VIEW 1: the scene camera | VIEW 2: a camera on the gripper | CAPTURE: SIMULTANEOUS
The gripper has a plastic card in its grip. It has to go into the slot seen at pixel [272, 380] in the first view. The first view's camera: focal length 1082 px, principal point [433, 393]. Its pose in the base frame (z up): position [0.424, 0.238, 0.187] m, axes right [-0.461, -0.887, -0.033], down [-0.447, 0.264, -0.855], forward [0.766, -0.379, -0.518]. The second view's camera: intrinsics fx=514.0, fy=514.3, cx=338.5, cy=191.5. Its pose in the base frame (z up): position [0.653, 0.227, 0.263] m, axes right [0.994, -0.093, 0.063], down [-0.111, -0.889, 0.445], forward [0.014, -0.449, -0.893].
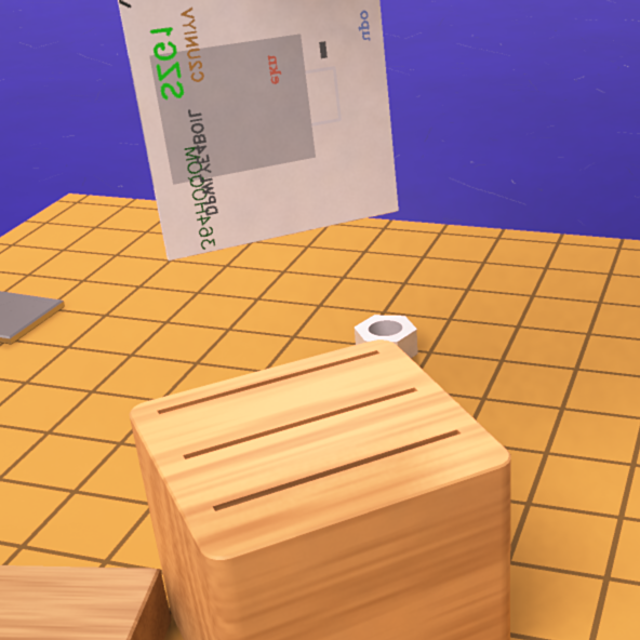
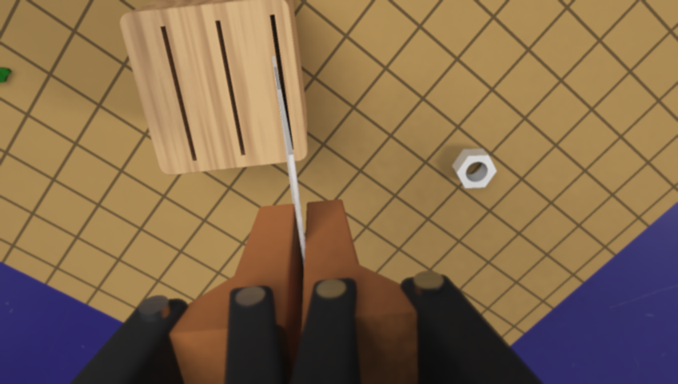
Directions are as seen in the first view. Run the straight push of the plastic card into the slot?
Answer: No. Swing the plastic card's tail end 5 degrees toward the viewer, pivoting on its tip. Shift the plastic card 7 mm to the left and 3 mm toward the viewer. Then slide it straight in.
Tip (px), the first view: [287, 234]
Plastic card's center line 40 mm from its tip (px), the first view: [262, 48]
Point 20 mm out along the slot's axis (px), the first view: [263, 304]
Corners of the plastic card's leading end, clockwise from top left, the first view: [174, 258], [391, 211], [393, 212], [175, 259]
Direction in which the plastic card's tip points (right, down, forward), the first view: [0.07, 0.89, 0.45]
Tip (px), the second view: [284, 134]
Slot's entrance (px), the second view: [282, 86]
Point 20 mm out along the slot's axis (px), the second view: [280, 100]
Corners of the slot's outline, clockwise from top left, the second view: [269, 16], [274, 15], [293, 148], [289, 149]
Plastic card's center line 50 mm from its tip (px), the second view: [294, 199]
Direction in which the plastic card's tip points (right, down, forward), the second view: [-0.15, -0.43, 0.89]
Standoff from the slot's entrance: 35 mm
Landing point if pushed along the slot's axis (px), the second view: [287, 105]
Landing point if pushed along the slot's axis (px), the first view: [302, 371]

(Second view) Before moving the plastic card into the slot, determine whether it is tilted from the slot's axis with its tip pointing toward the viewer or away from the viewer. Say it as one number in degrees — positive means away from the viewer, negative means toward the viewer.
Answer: +1

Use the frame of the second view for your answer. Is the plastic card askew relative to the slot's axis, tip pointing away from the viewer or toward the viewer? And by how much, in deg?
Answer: Away, 1 degree

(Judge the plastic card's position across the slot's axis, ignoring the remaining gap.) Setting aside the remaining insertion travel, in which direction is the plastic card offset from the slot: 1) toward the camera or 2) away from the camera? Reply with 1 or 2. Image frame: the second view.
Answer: 2

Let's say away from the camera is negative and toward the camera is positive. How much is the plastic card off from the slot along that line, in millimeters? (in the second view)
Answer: -7 mm

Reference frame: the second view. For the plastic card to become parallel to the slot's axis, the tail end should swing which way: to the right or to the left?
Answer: Left

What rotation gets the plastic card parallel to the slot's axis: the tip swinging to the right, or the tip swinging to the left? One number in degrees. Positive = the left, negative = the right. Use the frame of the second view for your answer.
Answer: -5
